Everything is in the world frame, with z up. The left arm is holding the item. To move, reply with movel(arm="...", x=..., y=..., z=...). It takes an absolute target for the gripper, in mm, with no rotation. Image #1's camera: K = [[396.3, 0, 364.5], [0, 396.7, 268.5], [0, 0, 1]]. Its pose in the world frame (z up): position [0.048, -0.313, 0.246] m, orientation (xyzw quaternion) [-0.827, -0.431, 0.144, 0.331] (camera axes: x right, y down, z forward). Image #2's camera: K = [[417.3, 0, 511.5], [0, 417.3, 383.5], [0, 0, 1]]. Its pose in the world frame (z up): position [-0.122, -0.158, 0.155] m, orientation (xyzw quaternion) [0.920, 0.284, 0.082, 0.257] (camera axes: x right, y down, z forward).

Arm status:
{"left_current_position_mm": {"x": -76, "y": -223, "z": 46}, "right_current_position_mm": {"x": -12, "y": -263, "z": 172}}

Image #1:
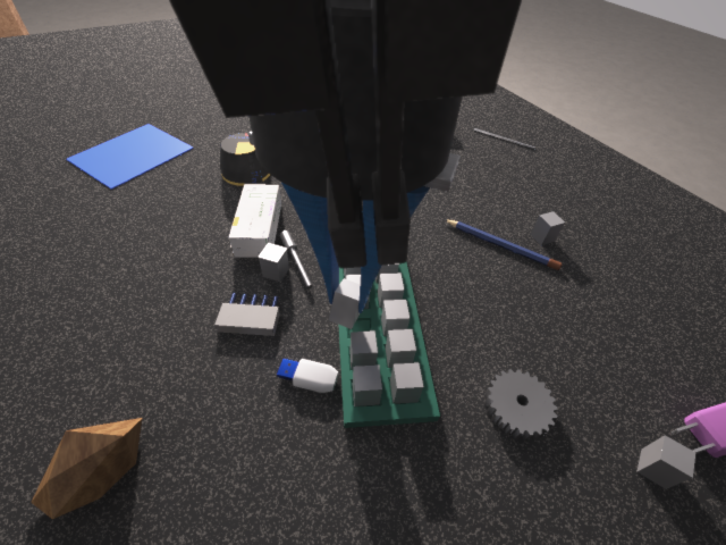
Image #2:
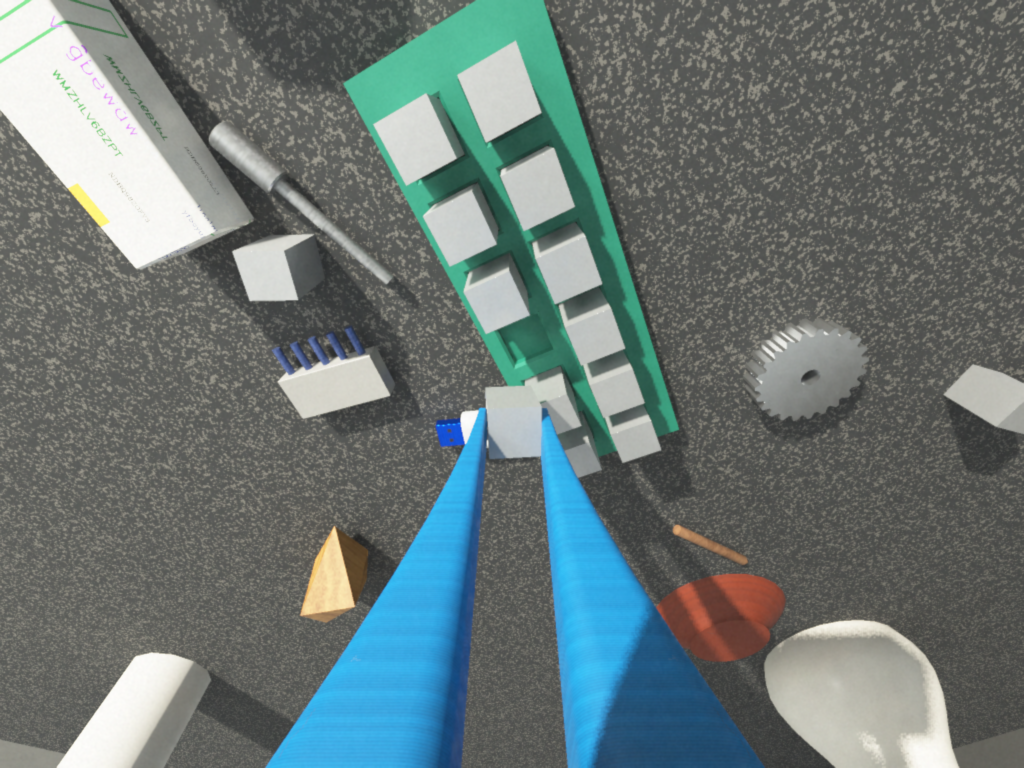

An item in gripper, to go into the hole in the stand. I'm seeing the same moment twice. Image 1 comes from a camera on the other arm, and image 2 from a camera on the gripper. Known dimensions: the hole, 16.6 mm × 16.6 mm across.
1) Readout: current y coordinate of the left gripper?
-223 mm
